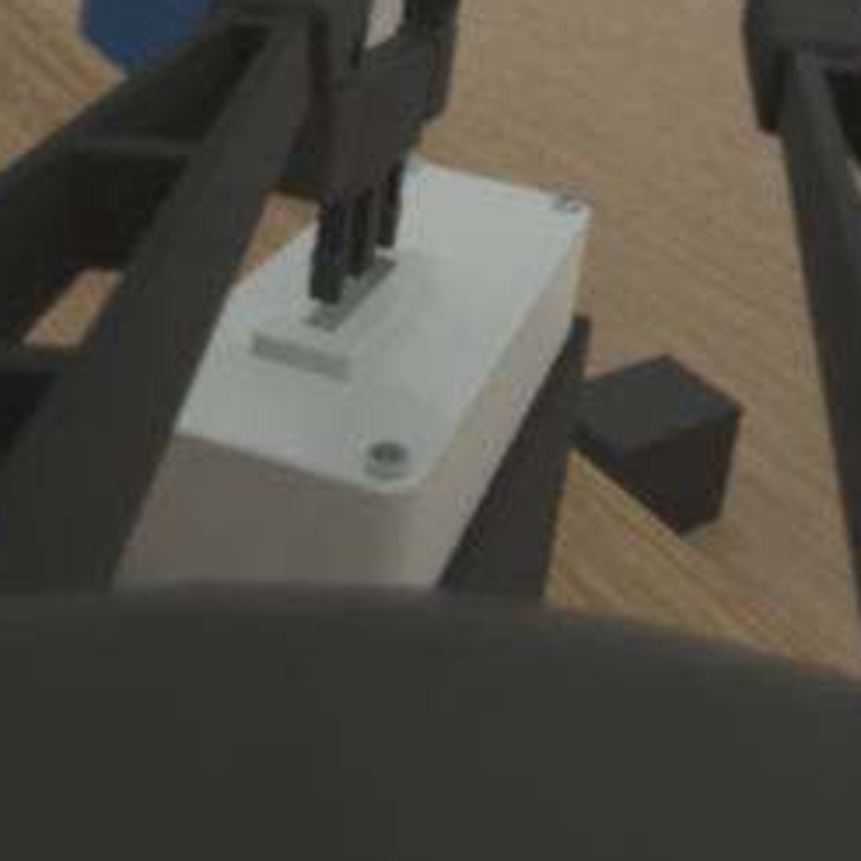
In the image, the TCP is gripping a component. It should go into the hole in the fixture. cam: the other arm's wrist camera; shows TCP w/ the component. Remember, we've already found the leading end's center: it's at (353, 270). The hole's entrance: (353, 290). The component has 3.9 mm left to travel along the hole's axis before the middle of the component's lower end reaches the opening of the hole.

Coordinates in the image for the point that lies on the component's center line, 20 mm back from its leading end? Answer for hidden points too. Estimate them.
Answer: (367, 165)
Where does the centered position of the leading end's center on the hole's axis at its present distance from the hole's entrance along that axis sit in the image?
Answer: (356, 270)
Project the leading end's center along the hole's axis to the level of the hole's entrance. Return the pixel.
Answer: (351, 290)
